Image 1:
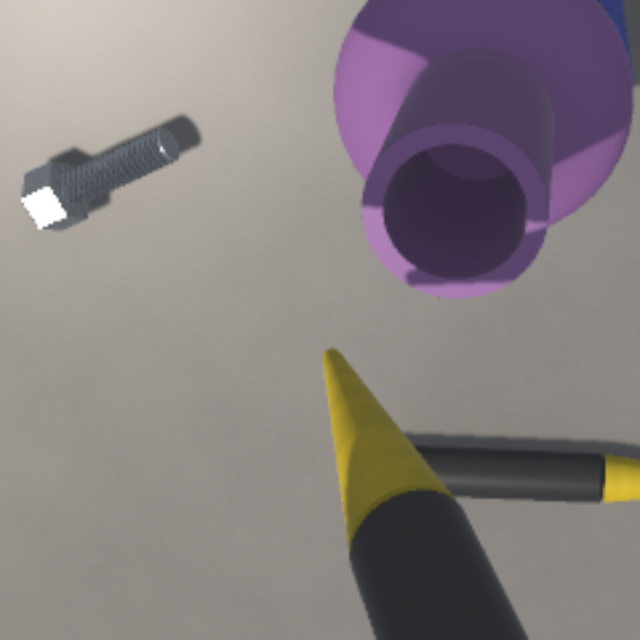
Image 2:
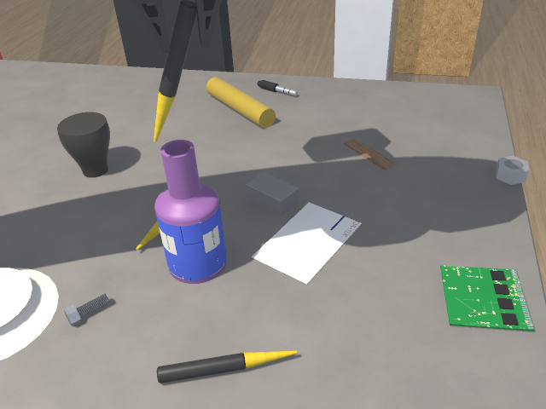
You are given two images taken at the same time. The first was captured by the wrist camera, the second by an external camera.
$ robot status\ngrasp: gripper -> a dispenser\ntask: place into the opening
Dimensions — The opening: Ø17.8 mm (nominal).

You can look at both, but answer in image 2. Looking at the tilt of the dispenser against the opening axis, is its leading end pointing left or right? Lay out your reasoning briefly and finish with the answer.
Leading end at [155, 141]
50 mm back along its center line: [172, 71]
If it were straight, that would be at [140, 69]
The difference has a component of 31.4 px right
At about 1.68 px/mm, that's 31.4 / 1.68 = 18.7 mm
Its tail end leans asin(18.7 / 50) = 22° that way, so its leading end points left
So: Left
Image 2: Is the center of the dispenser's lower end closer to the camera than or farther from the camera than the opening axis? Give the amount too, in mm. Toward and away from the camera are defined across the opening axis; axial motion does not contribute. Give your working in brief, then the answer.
Image 2: leading end at [155, 141], opening at [177, 148]
Image 1: leading end at [331, 356], opening at [455, 212]
Let g be the gap along the axis, d the offset away from image 2's camera, and s the offset to the right in image 2
s ≈ -13.4 mm
In image 2 it looks 6.9 mm out along the axis: 0.85 g + 0.52 d + 0.01 s = 6.9
In image 1 it looks 19.2 mm out along the axis: 0.39 g - 0.88 d - 0.27 s = 19.2
Solving: g = 15.0 mm, d = -11.0 mm
So: Closer, 11.0 mm
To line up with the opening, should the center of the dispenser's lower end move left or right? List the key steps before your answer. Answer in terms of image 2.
Leading end at [155, 141], opening at [177, 148]
Gap along the axis ≈ 15.0 mm
Pushed straight in, it lands at [159, 160]
Its miss has a component of 19.9 px left
Scale that way ≈ 1.49 px/mm
Offset = 19.9 / 1.49 = 13.4 mm
So: Right
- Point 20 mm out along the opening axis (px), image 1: [437, 283]
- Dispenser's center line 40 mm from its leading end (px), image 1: [422, 573]
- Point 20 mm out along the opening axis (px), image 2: [172, 123]
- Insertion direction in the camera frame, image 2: [0.05, 0.79, 0.62]
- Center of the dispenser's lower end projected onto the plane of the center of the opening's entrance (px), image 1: [354, 298]
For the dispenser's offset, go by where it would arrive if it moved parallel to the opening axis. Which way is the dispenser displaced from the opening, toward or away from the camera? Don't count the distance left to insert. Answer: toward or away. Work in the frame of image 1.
away
